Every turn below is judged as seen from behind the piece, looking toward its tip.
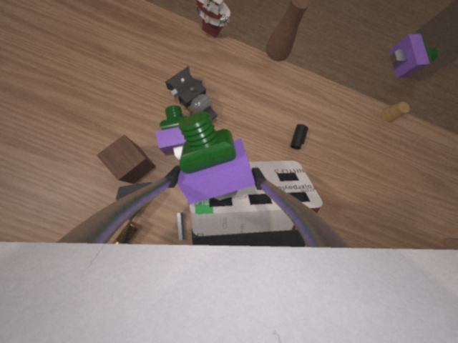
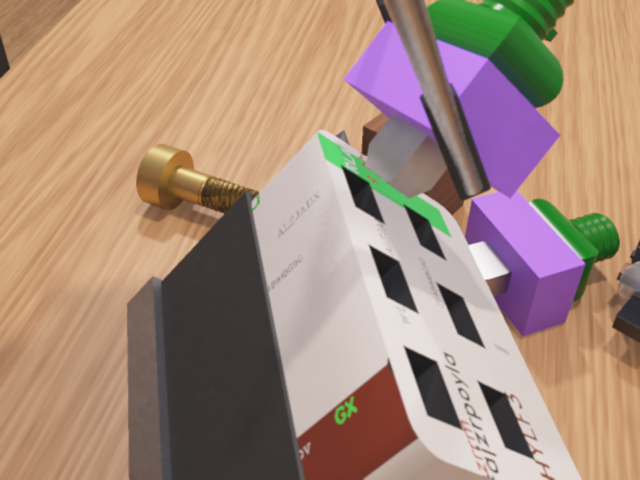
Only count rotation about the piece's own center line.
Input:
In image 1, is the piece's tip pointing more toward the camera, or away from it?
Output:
Away
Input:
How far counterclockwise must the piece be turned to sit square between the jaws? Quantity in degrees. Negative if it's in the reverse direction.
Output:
-5
